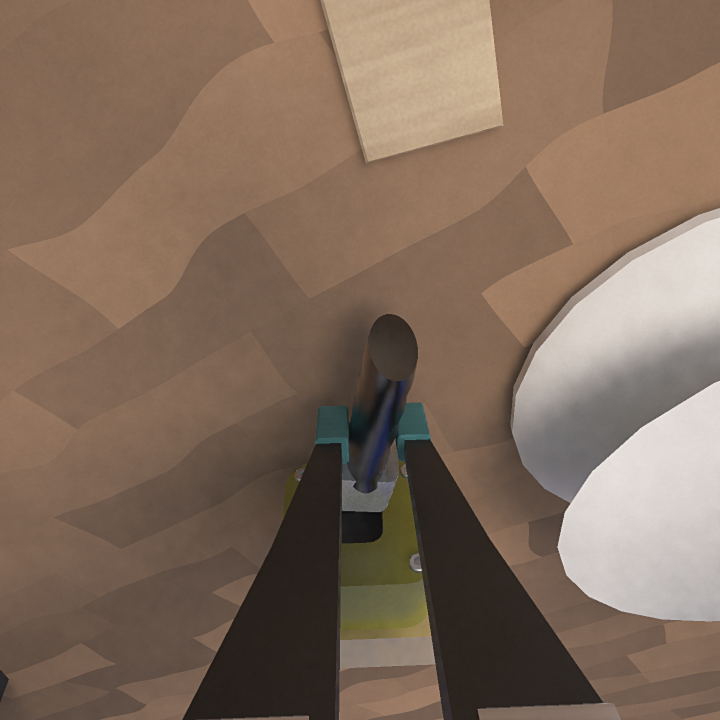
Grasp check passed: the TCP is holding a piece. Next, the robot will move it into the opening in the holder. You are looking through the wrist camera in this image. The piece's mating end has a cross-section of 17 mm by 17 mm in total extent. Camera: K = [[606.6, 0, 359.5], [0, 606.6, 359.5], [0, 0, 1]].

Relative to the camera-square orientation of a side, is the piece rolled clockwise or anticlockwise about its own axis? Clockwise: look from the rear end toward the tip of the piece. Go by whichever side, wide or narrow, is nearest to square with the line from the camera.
anticlockwise
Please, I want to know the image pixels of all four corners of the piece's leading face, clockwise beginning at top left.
(329, 459), (383, 461), (386, 512), (328, 510)
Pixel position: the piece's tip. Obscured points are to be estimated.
(357, 485)
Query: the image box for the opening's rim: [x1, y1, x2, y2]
[315, 485, 384, 544]
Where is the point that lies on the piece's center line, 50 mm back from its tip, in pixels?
(385, 375)
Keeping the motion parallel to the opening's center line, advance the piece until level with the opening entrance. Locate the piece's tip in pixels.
(358, 507)
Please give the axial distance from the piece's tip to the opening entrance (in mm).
11.2 mm
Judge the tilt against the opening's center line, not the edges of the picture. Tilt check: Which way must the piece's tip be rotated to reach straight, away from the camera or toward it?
The tip must be rotated 7° toward the camera.
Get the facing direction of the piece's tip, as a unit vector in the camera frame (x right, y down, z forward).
[-0.13, 0.64, 0.75]
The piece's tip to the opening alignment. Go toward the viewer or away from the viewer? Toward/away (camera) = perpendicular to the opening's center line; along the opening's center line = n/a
toward
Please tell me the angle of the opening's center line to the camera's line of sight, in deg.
33°
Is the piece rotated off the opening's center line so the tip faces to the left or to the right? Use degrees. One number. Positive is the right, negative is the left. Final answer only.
-9
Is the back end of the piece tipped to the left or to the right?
right
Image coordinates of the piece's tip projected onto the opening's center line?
(347, 491)
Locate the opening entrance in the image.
(349, 513)
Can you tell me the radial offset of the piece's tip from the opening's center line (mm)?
3.4 mm
